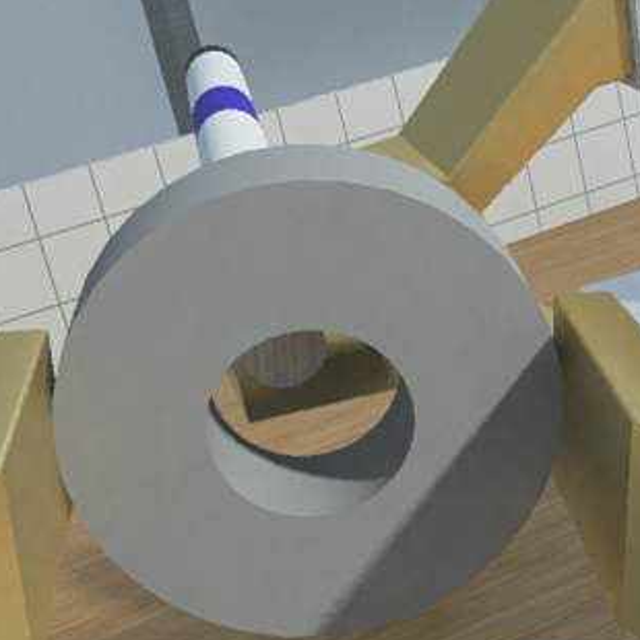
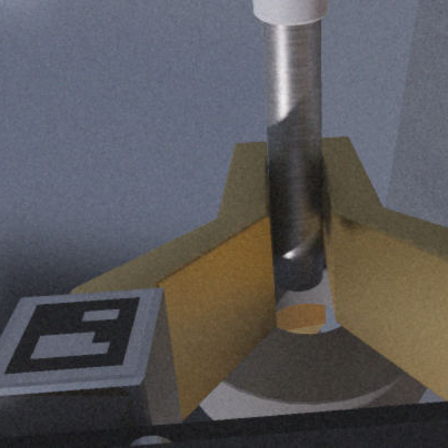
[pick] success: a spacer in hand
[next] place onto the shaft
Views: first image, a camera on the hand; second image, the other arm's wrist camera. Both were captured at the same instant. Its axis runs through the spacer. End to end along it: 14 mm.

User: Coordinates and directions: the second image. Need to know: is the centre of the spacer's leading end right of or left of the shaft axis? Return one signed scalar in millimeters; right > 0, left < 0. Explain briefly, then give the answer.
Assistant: Leading end at (308, 293), shaft at (298, 275)
Gap along the axis ≈ 3.3 mm
Pushed straight on, it lands at (308, 280)
Its miss has a component of 9.3 px right
Scale that way ≈ 4.97 px/mm
Offset = 9.3 / 4.97 = 1.9 mm
Answer: 1.9

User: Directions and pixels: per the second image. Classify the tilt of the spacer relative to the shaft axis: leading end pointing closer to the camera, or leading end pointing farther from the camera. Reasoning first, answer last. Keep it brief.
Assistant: Leading end at (308, 293)
10 mm back along its center line: (308, 328)
If it were straight, that would be at (309, 330)
The difference has a component of 2.2 px farther from the camera
At about 3.35 px/mm, that's 2.2 / 3.35 = 0.7 mm
Its tail end leans asin(0.7 / 10) = 4° that way, so its leading end points closer to the camera
Answer: closer

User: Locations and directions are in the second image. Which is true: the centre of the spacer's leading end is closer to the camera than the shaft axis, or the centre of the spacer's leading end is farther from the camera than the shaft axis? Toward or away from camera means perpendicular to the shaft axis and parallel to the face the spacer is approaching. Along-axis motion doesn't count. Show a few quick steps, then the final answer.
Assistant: The second image: leading end at (308, 293), shaft at (298, 275)
The first image: leading end at (304, 371), shaft at (284, 349)
Let g be the gap along the axis, d the offset away from the second image's camera, and s the offset to the right in the second image
s ≈ 1.9 mm
In the second image it looks 3.6 mm out along the axis: 0.78 g - 0.63 d + 0.01 s = 3.6
In the first image it looks 1.6 mm across the axis (right is positive): -1.0 d + 0.03 s = 1.6
Solving: g = 3.3 mm, d = -1.5 mm
Answer: closer
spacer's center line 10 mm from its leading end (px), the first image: (308, 410)
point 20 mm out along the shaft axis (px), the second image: (300, 348)
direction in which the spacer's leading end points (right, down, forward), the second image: [0.00, -0.84, -0.54]
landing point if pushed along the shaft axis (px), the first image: (300, 359)
